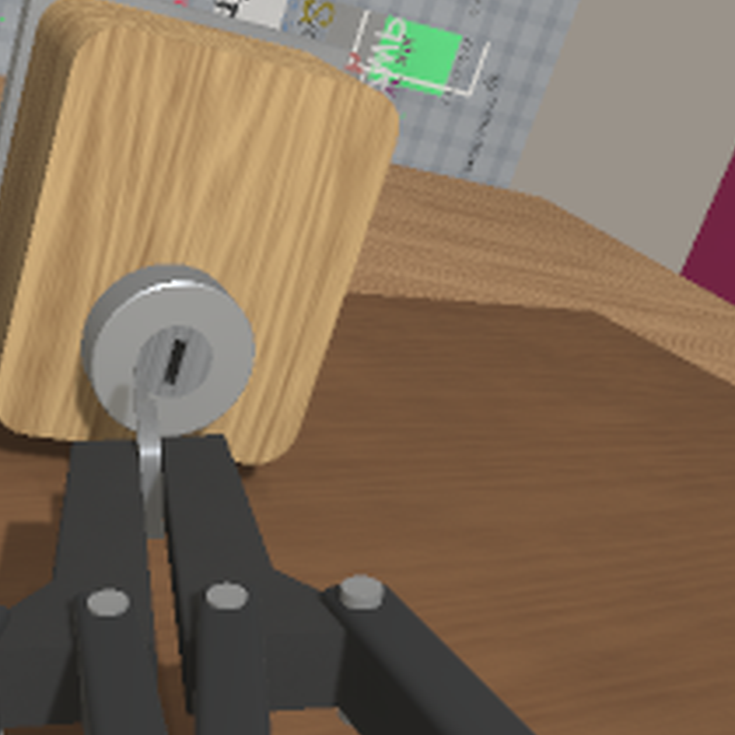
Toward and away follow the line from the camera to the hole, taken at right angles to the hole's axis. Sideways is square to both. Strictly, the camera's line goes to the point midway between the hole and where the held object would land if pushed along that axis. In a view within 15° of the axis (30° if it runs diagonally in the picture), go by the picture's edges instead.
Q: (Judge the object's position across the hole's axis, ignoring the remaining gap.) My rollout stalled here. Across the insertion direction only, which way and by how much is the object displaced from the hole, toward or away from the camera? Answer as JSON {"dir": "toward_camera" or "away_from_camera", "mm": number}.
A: {"dir": "toward_camera", "mm": 6.0}

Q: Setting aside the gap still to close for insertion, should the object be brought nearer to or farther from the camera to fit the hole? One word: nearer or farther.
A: farther

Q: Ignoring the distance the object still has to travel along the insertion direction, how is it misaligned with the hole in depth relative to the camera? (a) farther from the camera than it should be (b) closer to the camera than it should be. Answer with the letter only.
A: b

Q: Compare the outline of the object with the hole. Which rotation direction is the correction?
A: Clockwise

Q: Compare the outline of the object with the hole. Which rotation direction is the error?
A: Counterclockwise

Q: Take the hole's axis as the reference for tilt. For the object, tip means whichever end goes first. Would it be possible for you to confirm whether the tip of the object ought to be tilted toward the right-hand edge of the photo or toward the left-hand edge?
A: It ought to be tilted toward the left-hand edge.

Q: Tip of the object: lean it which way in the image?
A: Left

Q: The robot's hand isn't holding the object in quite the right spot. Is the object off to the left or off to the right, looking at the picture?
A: It's off to the left.

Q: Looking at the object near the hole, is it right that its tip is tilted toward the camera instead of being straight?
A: No

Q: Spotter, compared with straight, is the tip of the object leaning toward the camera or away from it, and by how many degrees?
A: Away from the camera, 8.0°

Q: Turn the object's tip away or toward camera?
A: toward
